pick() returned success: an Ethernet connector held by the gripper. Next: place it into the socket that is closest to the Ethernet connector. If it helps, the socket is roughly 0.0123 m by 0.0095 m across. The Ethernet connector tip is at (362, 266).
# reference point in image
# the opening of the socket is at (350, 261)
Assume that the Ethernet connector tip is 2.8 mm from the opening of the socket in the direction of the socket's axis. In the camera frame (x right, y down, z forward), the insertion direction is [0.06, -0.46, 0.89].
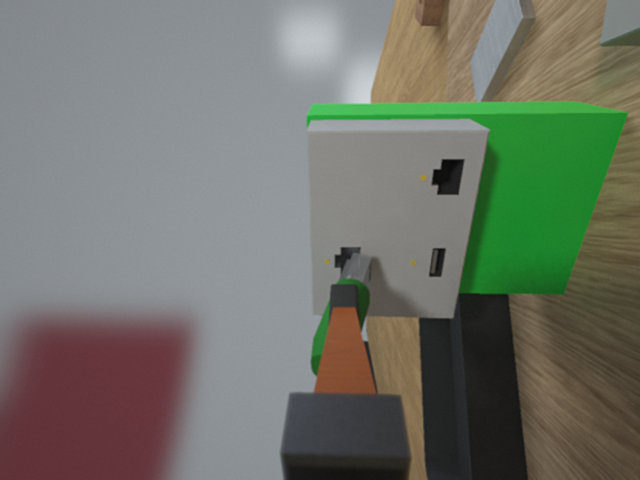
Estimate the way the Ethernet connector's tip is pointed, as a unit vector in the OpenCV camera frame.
[0.30, -0.57, 0.76]
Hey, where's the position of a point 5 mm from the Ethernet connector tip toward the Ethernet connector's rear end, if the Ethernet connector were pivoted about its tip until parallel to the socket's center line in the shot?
(363, 273)
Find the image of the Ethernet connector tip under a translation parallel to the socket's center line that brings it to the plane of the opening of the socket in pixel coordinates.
(362, 262)
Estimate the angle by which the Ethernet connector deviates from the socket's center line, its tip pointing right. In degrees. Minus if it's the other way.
15
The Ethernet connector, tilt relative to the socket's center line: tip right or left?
Right
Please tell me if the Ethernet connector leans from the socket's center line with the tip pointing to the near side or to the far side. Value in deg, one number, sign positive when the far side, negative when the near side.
-8
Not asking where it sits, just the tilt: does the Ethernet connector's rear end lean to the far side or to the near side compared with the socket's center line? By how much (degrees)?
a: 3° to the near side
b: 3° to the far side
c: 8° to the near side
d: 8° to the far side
d
